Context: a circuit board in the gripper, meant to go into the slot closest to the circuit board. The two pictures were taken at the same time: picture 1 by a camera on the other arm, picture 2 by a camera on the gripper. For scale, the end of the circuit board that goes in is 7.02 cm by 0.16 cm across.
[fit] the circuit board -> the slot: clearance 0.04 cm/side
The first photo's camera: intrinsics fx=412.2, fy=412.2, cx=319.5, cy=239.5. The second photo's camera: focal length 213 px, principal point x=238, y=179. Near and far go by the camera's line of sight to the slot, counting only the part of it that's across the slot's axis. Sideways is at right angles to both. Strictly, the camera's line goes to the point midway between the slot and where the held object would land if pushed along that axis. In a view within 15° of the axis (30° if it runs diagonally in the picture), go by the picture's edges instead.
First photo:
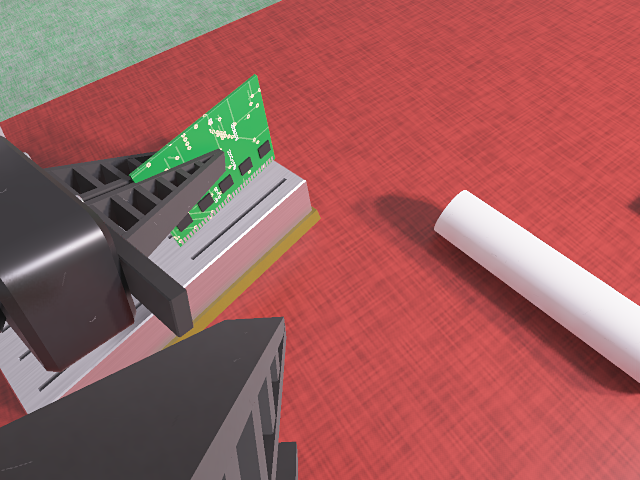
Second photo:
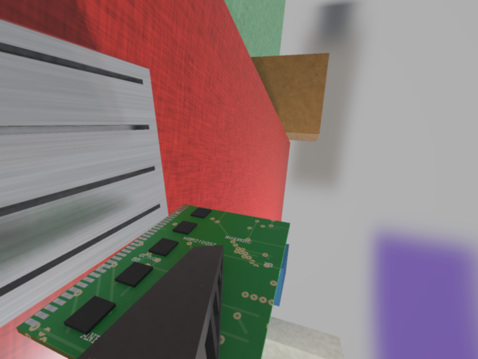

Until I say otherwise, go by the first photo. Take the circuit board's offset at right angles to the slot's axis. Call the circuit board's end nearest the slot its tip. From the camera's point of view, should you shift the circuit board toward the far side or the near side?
The far side
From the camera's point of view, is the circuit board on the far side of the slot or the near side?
The near side
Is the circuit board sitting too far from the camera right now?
No
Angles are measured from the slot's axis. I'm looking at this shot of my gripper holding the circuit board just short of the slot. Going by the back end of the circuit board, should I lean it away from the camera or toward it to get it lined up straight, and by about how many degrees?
Away from the camera, 5°
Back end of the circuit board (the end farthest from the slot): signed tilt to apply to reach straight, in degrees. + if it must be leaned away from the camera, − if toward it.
5°
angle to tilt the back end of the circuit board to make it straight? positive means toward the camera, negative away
-5°
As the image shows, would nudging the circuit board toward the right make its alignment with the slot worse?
No
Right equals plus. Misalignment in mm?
-1.8 mm
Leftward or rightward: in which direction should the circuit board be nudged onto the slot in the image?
Rightward
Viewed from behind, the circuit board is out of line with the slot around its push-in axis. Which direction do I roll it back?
Clockwise
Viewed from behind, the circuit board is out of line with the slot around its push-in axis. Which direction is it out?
Counterclockwise
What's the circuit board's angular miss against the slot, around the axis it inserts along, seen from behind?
4 degrees counterclockwise
